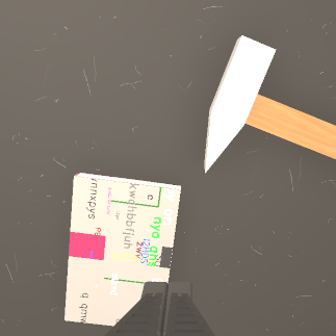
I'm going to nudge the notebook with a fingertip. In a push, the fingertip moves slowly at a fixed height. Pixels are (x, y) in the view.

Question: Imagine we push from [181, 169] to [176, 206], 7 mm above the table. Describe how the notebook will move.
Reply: It slides, and turns clockwise by about 10° (seen from above).

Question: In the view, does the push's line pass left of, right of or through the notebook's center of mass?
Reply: Right of it
